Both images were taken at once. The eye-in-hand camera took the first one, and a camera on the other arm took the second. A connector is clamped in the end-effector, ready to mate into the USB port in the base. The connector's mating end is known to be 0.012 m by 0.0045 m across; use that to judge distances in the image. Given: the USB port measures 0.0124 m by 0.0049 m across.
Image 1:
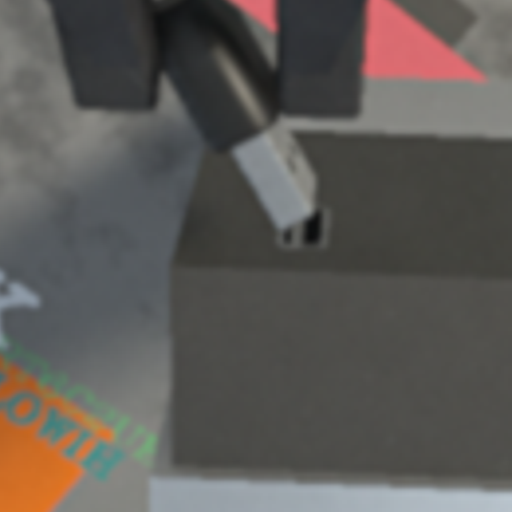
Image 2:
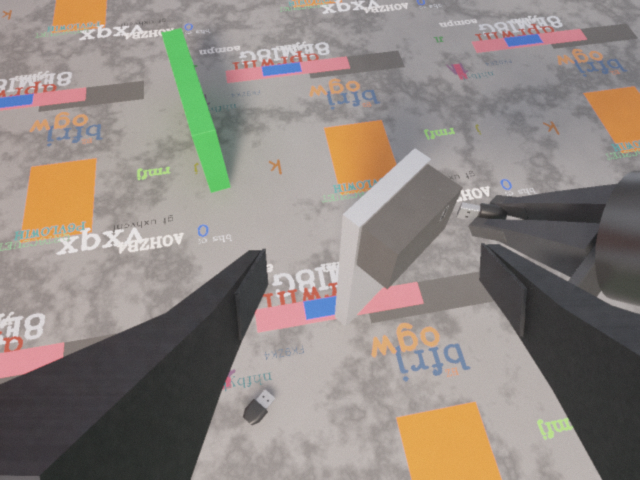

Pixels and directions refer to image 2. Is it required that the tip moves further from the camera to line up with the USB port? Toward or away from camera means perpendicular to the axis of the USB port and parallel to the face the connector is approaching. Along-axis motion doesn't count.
Yes
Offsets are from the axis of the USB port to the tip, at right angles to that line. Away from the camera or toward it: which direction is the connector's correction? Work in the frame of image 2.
Away from the camera.
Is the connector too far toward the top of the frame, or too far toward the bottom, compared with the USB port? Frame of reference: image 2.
Too far toward the top
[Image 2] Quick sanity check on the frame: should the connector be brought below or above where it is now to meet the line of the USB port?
Below
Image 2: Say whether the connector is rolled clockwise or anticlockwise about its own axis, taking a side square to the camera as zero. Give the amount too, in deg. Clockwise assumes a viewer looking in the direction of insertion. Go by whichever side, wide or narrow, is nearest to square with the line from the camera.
Clockwise, 36°
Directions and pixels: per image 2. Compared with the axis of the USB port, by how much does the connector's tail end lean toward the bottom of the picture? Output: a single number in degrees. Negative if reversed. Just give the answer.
-24
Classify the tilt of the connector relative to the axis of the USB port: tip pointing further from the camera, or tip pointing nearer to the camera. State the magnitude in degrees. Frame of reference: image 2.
Nearer, 18°
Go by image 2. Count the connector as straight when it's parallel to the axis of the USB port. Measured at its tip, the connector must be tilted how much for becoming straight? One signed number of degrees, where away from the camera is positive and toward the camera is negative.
+18°
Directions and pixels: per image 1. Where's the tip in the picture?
(298, 204)
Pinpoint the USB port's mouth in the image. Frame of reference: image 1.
(303, 226)
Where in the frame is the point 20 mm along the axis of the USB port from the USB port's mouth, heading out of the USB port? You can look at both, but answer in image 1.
(308, 80)
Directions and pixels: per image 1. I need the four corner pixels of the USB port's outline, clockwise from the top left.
(287, 208), (323, 209), (321, 246), (282, 245)
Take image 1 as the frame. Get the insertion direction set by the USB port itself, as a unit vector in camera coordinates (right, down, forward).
[-0.03, 0.91, 0.42]
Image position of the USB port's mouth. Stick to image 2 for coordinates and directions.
(444, 213)
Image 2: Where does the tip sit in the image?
(459, 210)
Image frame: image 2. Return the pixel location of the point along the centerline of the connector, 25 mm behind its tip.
(497, 217)
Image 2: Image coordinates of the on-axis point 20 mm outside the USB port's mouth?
(468, 230)
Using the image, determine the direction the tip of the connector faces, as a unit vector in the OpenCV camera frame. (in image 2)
[-0.98, -0.19, 0.10]
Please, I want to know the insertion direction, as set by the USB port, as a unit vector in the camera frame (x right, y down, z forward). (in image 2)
[-0.73, -0.59, 0.33]
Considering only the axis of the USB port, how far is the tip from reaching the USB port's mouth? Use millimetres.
8.2 mm
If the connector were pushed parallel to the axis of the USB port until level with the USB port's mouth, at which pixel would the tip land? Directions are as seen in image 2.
(448, 202)
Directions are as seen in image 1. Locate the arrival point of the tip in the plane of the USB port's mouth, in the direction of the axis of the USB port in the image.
(296, 265)
